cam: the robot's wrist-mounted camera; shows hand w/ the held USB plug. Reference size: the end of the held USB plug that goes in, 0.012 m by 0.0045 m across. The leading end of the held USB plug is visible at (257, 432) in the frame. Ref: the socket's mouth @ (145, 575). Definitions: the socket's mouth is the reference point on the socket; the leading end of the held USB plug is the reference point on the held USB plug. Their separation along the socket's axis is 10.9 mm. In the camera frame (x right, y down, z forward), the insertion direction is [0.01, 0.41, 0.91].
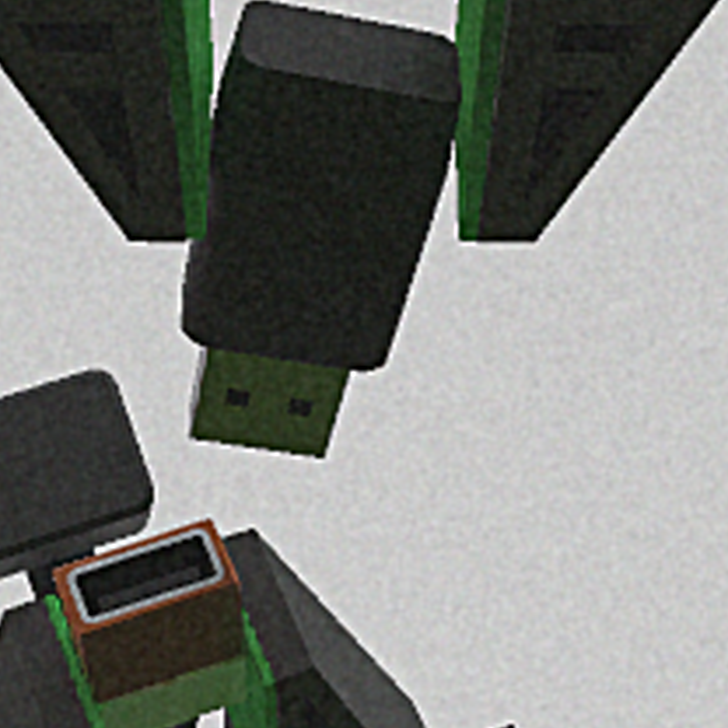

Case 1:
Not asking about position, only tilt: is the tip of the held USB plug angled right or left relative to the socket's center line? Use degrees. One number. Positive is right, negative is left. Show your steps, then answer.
Tip at (257, 432)
30 mm back along its center line: (332, 132)
If it were straight, that would be at (241, 172)
The difference has a component of 98.3 px right
At about 14.13 px/mm, that's 98.3 / 14.13 = 7.0 mm
Its back end leans asin(7.0 / 30) = 13° that way, so its tip points left
Final answer: -13
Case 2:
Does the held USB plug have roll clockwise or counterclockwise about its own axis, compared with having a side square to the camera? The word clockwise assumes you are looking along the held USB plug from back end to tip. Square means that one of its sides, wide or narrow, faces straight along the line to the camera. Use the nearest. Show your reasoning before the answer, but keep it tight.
Across its tip, its midline runs from (188, 422) to (324, 442)
Square to the camera, that would run from (189, 414) to (323, 450)
So it's rolled about 9° counterclockwise
Final answer: Counterclockwise
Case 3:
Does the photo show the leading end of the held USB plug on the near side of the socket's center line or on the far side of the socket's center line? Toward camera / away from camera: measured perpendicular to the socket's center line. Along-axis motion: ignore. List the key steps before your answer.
Tip at (257, 432), socket at (145, 575)
Gap along the axis ≈ 10.9 mm
Pushed straight in, it lands at (261, 503)
Its miss has a component of 58.8 px to the far side
Scale that way ≈ 9.27 px/mm
Offset = 58.8 / 9.27 = 6.3 mm
Final answer: Far side
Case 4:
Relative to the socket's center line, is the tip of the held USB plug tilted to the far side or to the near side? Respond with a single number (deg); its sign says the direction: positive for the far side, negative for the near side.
-8
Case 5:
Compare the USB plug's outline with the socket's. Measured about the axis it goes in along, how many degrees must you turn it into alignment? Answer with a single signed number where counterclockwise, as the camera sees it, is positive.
+22 degrees
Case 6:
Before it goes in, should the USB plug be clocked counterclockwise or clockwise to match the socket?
counterclockwise
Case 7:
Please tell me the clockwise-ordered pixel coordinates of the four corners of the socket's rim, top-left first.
(73, 575), (200, 533), (218, 575), (89, 618)
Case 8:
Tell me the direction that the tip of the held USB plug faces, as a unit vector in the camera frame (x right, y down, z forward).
[-0.20, 0.55, 0.81]
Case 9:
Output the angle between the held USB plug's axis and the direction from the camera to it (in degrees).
46
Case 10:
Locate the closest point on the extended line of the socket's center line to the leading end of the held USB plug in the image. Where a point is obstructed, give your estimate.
(133, 508)
